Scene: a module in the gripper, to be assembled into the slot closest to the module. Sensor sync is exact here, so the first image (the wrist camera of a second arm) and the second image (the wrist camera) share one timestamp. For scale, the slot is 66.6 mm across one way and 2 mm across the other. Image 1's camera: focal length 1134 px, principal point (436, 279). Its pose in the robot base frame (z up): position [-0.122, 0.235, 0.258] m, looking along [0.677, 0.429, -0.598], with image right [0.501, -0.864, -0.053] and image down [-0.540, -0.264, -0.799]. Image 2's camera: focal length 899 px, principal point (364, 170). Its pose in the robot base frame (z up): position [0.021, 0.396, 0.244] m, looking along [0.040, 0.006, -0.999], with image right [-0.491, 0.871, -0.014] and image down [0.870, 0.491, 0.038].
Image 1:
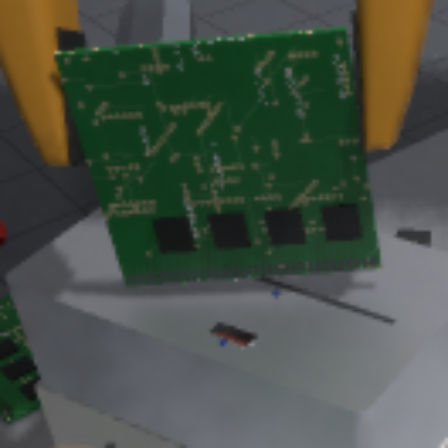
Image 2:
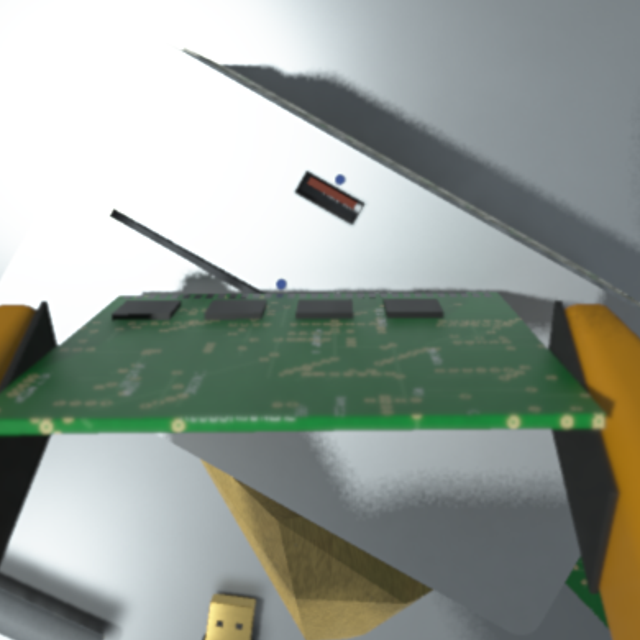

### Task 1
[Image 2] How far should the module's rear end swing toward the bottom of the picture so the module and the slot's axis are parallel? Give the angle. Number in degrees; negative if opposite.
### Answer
-1.5
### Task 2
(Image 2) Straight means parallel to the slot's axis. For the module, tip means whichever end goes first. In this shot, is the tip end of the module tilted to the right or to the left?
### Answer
It's tilted to the left.
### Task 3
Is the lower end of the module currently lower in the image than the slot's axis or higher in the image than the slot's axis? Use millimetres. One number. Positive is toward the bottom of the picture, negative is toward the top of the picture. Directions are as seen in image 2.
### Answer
-1.7
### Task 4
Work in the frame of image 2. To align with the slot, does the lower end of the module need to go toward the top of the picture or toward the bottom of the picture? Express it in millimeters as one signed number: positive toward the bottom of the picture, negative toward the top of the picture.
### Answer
+1.7
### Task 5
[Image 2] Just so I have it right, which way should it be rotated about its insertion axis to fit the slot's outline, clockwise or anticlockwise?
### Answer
Clockwise
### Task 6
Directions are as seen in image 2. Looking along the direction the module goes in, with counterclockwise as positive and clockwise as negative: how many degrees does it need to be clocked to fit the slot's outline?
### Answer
-29.4°
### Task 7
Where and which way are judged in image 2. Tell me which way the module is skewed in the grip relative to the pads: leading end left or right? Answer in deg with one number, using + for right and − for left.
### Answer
-1.7
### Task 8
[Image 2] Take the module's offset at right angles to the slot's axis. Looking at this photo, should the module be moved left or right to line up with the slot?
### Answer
It should be moved left.
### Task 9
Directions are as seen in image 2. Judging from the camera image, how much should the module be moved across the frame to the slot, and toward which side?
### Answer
7.3 mm toward the left
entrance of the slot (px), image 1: (285, 286)
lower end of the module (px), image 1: (253, 276)
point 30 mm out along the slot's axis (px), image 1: (268, 188)
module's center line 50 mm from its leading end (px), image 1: (212, 99)
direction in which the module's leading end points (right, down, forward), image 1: [0.10, 0.81, 0.57]
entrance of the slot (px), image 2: (271, 302)
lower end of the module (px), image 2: (309, 297)
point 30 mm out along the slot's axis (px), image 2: (247, 339)
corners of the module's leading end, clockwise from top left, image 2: (126, 294), (490, 292), (490, 301), (126, 303)
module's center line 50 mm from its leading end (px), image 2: (296, 382)
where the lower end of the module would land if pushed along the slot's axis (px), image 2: (311, 293)
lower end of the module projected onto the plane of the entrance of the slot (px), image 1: (256, 291)
